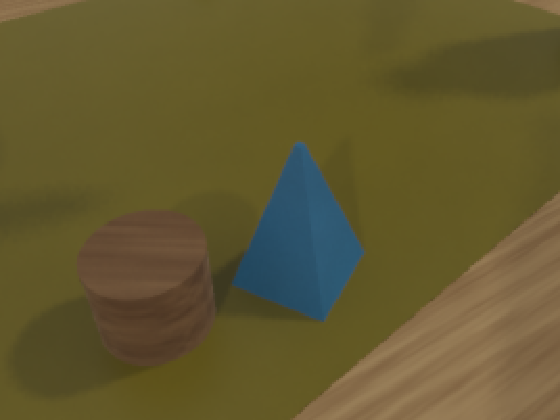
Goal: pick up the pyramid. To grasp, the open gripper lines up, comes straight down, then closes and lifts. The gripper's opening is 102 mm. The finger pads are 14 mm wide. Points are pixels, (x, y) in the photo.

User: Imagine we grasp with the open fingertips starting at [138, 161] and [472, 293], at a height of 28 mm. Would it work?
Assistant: Yes.
